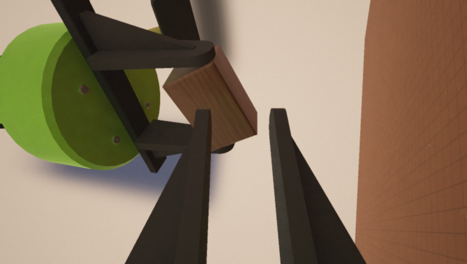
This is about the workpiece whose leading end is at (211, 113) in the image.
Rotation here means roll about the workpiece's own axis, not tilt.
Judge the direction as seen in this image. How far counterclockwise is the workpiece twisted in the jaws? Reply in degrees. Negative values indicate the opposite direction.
19.0

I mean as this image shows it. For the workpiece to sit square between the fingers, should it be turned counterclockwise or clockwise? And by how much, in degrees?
clockwise, 19.0 deg

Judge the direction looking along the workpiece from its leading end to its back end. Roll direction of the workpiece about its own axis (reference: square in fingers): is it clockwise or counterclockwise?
counterclockwise
